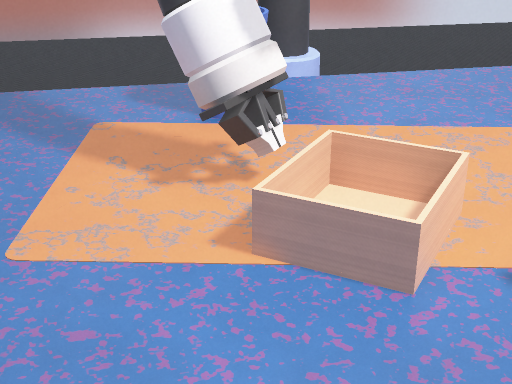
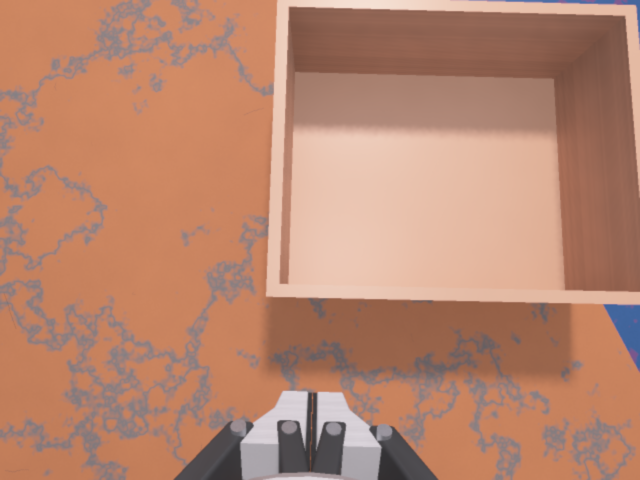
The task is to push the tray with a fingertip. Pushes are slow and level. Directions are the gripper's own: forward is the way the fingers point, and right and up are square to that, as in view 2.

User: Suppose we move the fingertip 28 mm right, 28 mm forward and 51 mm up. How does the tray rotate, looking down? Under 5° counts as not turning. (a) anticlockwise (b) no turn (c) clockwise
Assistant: b

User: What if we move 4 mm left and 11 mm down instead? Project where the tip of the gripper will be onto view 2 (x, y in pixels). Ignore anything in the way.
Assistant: [299, 431]

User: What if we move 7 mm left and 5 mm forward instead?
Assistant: [293, 397]
